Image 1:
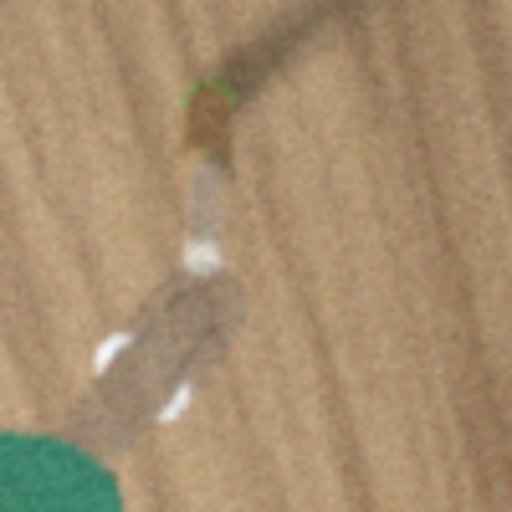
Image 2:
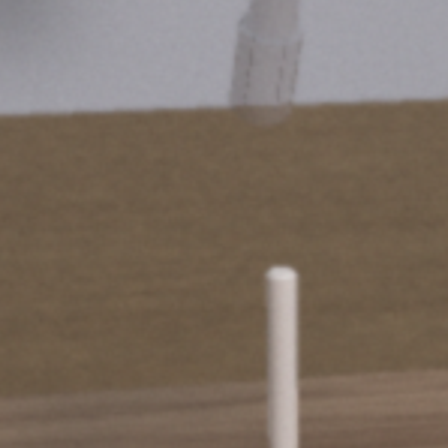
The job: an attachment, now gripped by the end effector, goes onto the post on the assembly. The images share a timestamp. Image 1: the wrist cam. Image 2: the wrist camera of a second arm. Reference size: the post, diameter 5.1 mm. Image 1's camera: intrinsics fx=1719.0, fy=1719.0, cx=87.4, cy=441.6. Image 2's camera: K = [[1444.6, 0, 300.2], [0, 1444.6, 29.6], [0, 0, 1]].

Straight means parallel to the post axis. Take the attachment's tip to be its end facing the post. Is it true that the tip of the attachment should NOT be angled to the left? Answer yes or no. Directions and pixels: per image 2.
yes
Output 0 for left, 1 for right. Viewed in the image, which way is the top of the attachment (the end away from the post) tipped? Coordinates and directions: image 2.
1
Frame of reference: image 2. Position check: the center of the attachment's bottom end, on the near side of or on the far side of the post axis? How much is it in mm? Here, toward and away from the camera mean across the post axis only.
1 mm to the far side
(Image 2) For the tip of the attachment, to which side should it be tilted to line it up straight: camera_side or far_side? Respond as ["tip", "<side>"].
["tip", "camera_side"]
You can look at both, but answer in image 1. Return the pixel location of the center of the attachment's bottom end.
(203, 303)
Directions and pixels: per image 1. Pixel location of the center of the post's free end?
(203, 258)
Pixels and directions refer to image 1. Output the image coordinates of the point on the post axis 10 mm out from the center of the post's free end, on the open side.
(202, 282)
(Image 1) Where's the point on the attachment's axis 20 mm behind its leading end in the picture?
(129, 393)
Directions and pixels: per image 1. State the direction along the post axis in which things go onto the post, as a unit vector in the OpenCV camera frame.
[0.07, -0.38, 0.92]
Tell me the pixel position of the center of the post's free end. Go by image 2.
(281, 270)
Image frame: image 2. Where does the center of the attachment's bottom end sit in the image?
(260, 106)
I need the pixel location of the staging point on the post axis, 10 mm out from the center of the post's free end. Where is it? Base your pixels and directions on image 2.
(280, 215)
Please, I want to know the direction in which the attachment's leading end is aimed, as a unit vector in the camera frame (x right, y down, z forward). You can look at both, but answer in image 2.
[-0.13, 0.82, 0.55]
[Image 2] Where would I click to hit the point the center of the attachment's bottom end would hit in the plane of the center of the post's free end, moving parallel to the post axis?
(262, 269)
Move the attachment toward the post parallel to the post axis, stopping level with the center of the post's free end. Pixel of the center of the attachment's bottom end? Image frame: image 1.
(205, 233)
